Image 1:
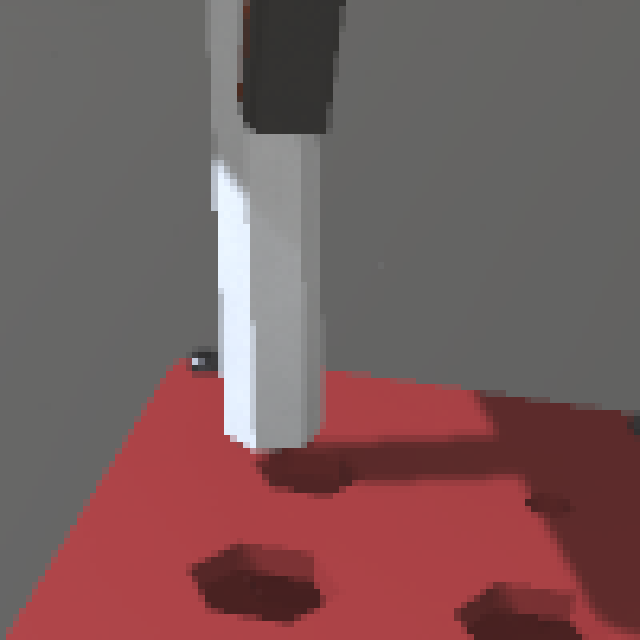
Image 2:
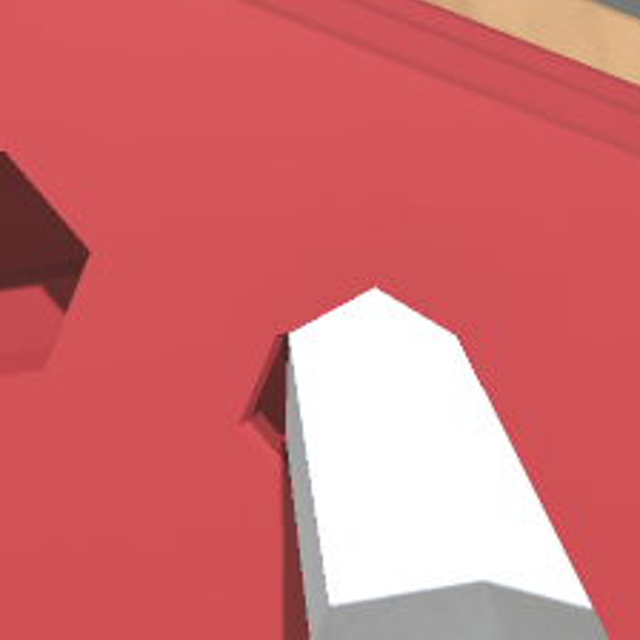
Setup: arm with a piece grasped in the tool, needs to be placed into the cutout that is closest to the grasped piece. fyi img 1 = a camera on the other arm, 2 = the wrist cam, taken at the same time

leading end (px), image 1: (273, 431)
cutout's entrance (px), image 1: (308, 469)
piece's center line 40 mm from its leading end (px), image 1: (266, 163)
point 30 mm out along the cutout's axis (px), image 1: (325, 276)
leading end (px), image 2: (370, 381)
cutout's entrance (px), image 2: (341, 411)
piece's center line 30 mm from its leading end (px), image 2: (434, 597)
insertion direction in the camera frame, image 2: [-0.03, -0.15, 0.99]
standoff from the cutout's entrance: 5.3 mm
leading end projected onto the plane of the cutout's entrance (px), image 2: (365, 349)
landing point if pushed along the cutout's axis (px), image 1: (271, 464)
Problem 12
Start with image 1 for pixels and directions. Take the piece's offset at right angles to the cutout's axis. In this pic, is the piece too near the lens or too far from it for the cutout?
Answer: Too far
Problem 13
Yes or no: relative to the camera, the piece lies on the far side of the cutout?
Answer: Yes
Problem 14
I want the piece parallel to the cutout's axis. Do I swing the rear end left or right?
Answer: right
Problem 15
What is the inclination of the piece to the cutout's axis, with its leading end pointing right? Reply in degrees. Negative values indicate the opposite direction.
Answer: 5
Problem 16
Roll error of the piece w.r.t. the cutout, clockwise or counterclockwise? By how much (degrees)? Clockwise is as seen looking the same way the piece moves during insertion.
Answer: counterclockwise, 20°
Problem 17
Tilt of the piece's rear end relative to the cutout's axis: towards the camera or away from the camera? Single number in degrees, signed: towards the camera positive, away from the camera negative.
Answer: -1
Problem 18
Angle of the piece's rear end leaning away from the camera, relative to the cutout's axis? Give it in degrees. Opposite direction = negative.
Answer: 1
